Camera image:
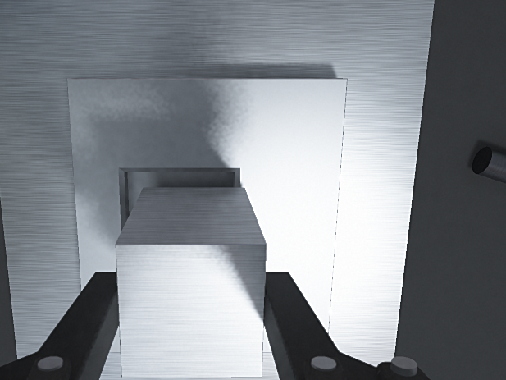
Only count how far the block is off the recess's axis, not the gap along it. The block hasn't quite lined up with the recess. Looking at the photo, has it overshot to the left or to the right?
It has overshot to the right.
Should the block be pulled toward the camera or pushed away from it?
pulled
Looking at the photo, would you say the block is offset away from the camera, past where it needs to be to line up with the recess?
Yes
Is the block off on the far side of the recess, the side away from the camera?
Yes
